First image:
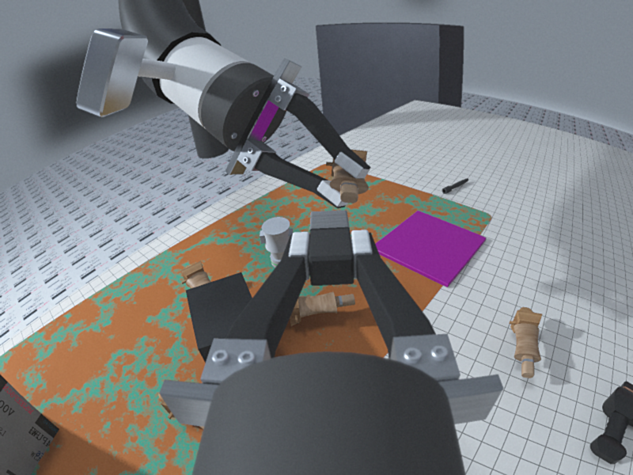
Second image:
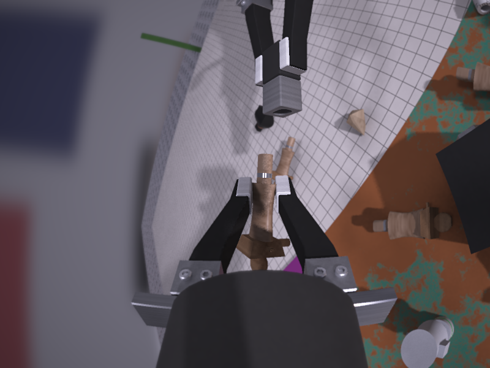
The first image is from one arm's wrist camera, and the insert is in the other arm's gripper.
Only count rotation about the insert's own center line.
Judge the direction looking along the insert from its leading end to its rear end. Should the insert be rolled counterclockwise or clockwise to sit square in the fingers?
Clockwise
